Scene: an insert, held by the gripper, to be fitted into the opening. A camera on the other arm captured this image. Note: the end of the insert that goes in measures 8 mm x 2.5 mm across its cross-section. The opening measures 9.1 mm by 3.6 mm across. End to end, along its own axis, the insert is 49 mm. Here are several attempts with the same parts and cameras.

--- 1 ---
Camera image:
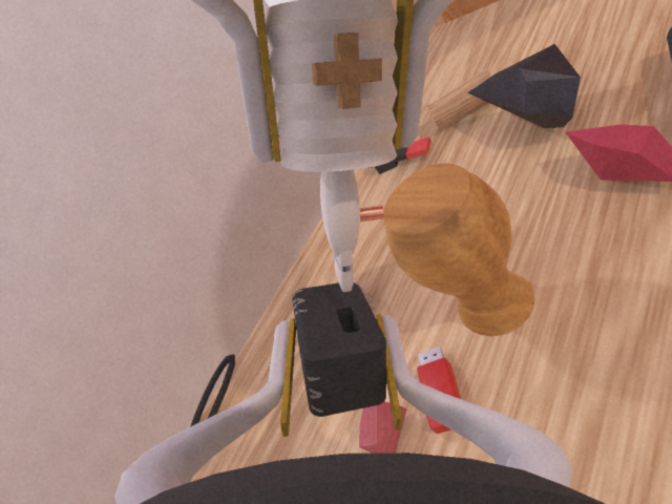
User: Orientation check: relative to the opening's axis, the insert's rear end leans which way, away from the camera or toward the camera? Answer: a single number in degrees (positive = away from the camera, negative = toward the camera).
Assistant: 0

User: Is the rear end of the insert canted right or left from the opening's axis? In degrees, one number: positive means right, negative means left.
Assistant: 0
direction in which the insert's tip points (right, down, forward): [0.06, 0.89, 0.44]

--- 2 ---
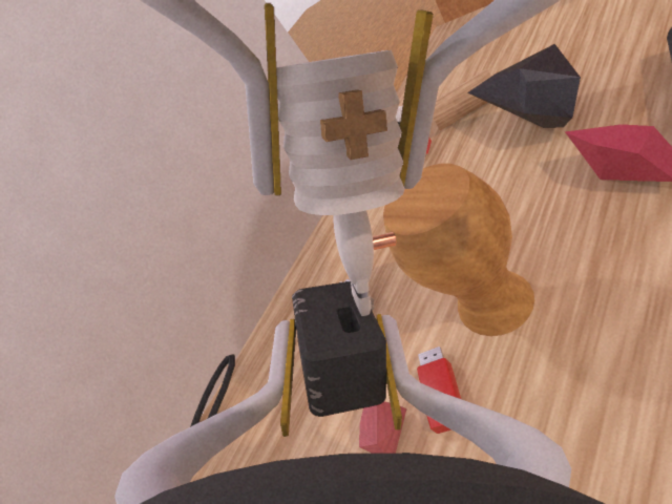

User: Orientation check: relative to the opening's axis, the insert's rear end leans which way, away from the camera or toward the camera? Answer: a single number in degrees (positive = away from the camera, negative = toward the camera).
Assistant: -1

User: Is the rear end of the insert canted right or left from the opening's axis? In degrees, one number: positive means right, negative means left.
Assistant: -4
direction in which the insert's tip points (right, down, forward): [0.14, 0.88, 0.46]

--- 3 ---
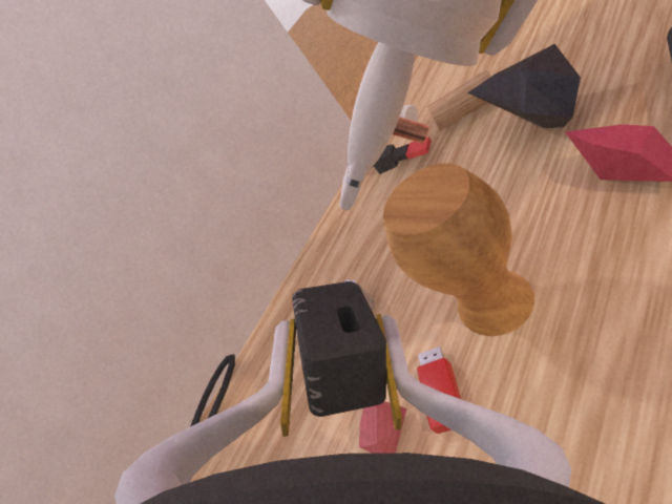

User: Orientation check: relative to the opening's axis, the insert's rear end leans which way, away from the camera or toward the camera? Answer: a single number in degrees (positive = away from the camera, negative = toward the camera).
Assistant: -15

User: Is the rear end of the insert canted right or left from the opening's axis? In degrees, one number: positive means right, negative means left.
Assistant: +18
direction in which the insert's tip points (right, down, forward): [-0.26, 0.73, 0.63]

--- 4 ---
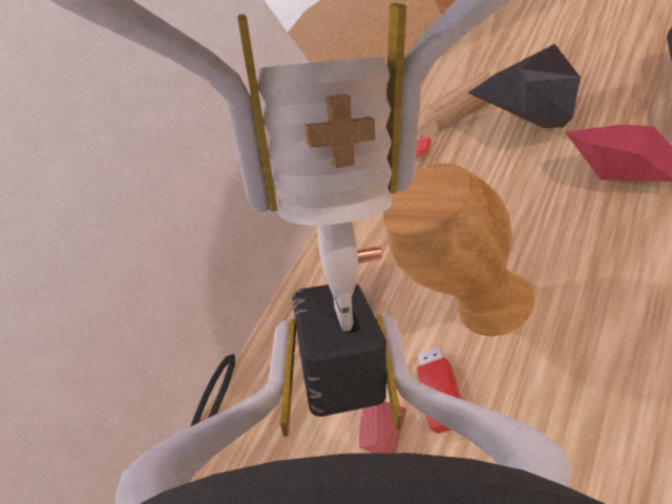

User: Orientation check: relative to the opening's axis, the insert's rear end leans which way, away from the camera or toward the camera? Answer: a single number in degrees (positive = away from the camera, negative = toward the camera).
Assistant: 0

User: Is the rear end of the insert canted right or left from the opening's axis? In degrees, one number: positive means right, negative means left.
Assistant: -1
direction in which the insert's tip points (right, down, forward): [0.09, 0.89, 0.44]

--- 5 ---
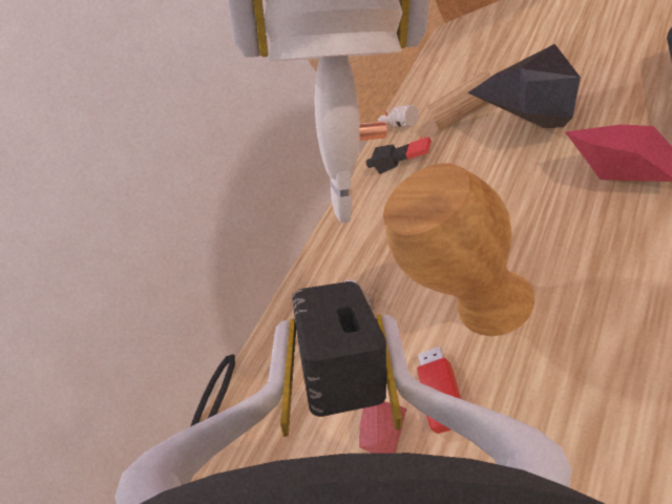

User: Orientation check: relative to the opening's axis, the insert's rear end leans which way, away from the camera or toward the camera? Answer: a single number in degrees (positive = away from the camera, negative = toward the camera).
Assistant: 0

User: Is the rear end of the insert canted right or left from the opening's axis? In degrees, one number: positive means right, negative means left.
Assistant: 0
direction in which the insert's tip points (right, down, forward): [0.06, 0.89, 0.44]

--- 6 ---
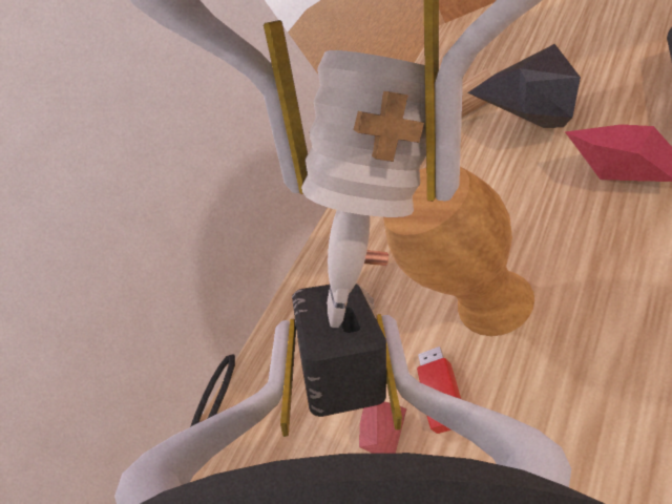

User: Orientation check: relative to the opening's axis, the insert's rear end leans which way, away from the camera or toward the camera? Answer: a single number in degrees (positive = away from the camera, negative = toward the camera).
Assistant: +3

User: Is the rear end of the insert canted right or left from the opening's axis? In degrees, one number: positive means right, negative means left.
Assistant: +13
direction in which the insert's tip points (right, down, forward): [-0.16, 0.91, 0.38]

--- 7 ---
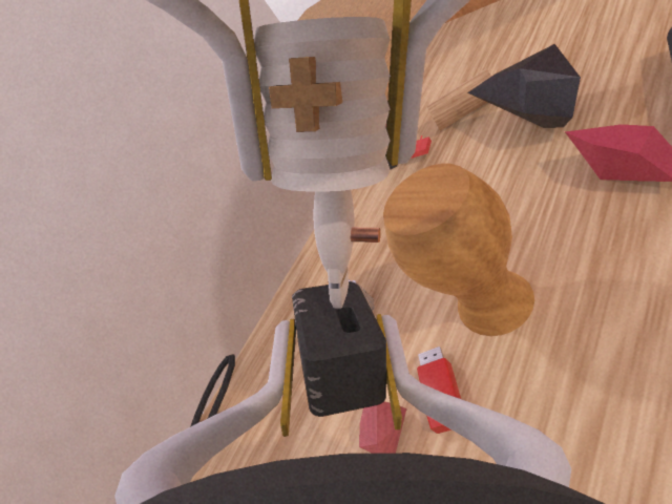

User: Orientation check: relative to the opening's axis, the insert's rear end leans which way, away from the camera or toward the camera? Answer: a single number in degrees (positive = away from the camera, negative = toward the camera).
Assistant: 0

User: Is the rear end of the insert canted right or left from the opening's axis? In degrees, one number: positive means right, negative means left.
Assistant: 0
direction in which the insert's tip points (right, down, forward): [0.06, 0.89, 0.44]
